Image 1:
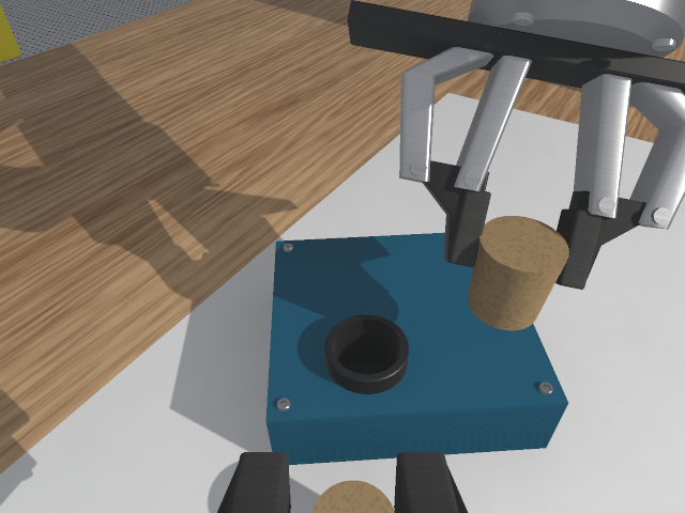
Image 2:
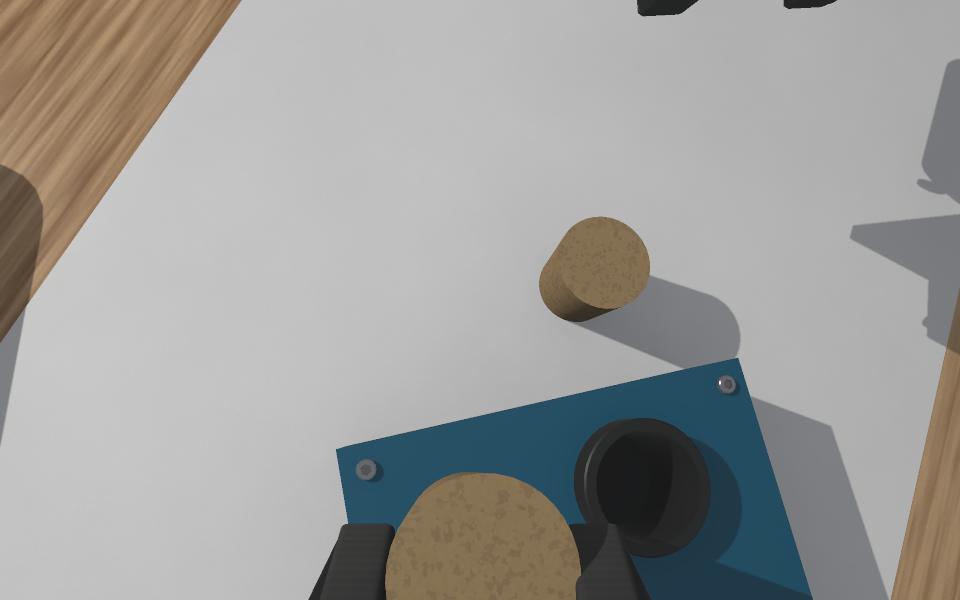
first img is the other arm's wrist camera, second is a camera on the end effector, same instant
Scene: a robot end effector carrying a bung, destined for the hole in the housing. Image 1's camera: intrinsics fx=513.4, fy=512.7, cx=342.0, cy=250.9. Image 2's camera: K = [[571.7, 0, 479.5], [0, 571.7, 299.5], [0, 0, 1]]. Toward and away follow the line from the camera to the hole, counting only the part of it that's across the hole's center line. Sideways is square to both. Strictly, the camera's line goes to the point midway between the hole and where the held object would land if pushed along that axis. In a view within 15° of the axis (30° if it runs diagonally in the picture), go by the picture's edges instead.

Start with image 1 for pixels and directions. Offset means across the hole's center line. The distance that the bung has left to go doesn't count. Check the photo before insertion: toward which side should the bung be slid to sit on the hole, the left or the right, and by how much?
The left, 40.7 mm

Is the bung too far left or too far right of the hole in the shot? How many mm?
Right, 40.7 mm

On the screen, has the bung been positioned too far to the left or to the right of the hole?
It has been positioned too far to the right.

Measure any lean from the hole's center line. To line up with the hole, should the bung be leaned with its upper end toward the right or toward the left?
Its upper end should be leaned toward the left.

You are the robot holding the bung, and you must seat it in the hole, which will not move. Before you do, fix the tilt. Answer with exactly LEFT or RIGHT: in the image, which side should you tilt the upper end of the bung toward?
LEFT

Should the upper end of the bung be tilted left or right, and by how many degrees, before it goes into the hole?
Left, 2 degrees
